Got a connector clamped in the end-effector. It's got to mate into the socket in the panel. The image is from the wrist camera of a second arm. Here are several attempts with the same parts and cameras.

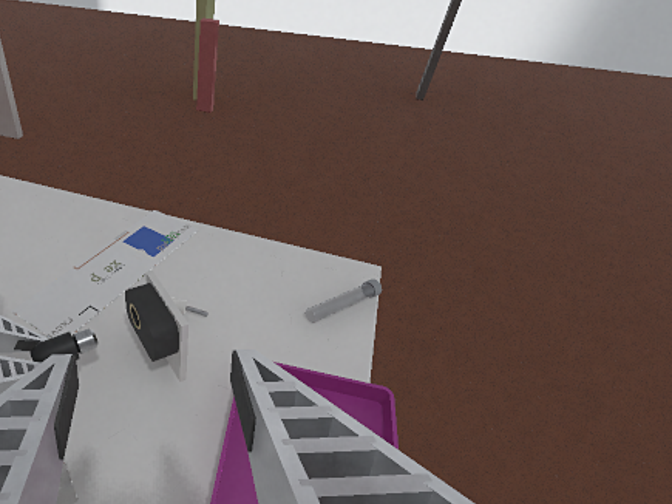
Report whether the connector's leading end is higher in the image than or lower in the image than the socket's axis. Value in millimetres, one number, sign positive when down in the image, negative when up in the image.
+4.5
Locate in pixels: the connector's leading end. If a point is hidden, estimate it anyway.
(95, 337)
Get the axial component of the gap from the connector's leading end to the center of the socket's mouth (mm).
28.8 mm

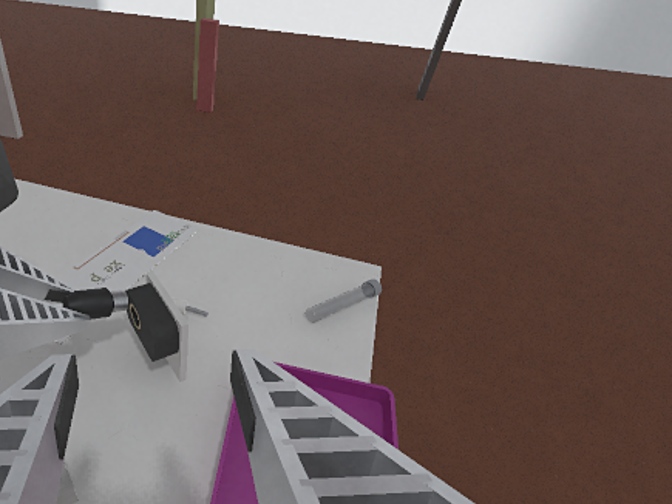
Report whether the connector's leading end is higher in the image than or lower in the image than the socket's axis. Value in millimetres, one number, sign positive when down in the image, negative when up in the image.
-12.2
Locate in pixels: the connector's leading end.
(126, 299)
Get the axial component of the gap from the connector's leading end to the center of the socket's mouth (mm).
3.2 mm

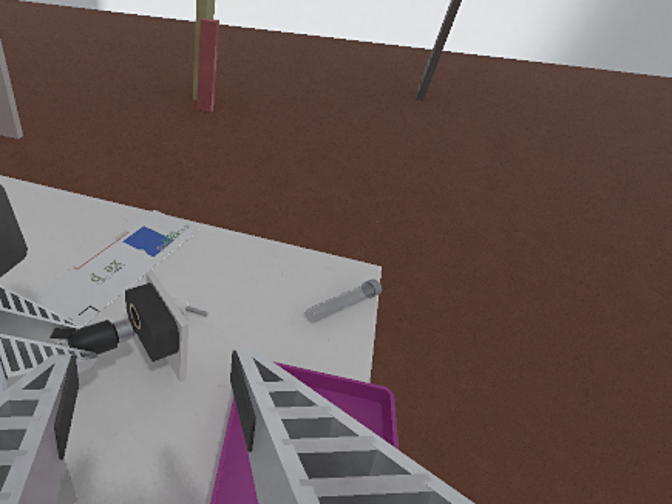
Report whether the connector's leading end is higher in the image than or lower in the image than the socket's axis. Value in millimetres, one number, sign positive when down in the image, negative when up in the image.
+6.0
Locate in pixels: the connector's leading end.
(132, 327)
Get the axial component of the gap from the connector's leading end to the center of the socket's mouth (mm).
6.2 mm

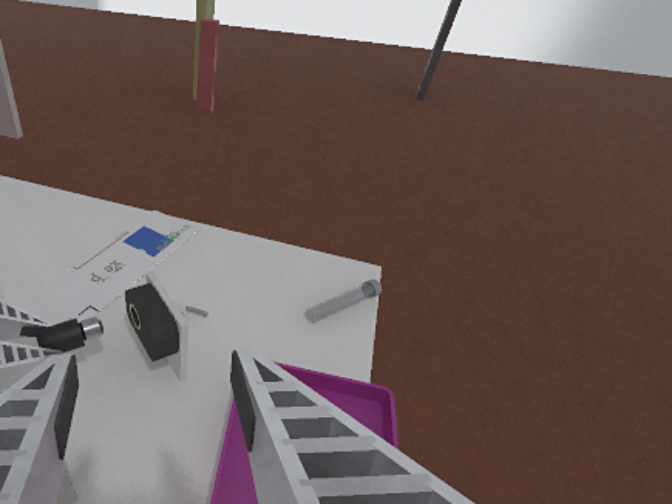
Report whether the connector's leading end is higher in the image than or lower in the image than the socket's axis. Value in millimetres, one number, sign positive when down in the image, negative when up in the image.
-1.5
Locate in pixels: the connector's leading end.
(101, 325)
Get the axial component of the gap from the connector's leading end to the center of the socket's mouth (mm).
22.9 mm

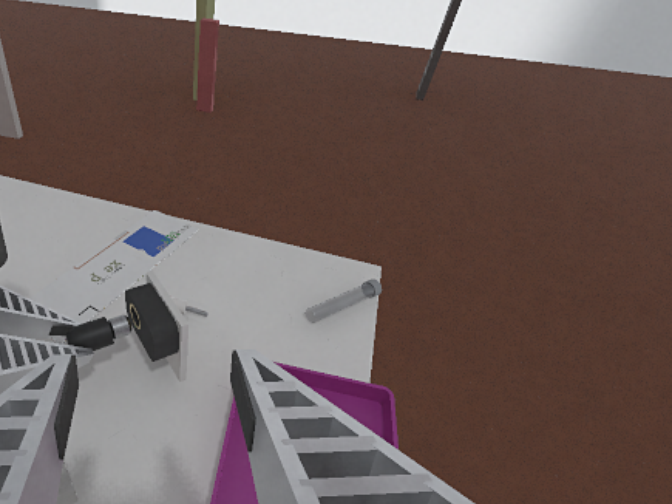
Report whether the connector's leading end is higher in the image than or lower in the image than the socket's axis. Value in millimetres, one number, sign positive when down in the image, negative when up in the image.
+3.1
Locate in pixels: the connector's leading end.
(129, 323)
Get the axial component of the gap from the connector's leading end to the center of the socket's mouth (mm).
6.1 mm

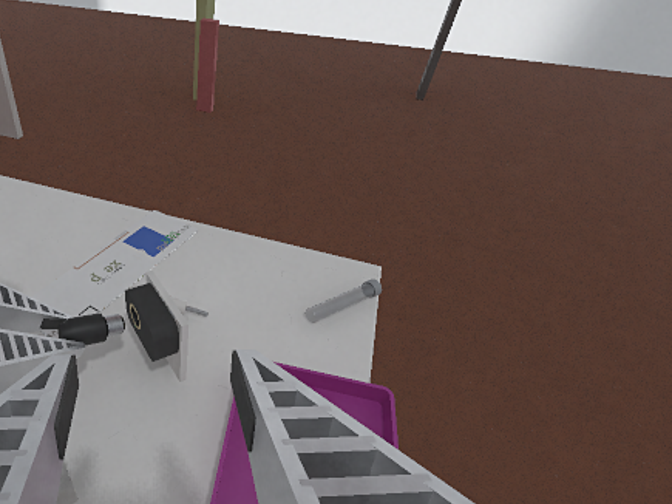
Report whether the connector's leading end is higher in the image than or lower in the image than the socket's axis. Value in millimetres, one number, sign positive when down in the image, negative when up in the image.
+1.6
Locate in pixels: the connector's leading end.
(122, 323)
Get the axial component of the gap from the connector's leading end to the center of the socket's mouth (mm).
9.9 mm

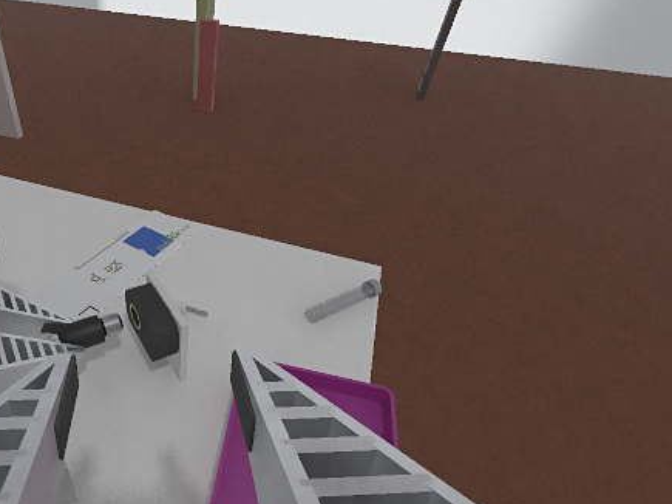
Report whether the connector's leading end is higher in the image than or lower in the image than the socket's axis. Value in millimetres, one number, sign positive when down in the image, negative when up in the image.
0.0
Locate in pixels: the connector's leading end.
(120, 321)
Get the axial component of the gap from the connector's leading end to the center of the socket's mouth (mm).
10.1 mm

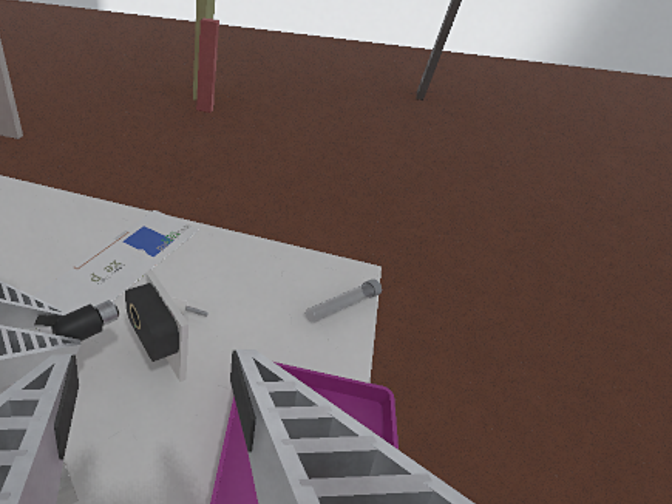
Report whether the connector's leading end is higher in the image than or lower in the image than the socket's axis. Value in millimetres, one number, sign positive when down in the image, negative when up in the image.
-8.8
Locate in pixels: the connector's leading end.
(115, 308)
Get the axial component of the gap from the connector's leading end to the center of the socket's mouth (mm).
12.7 mm
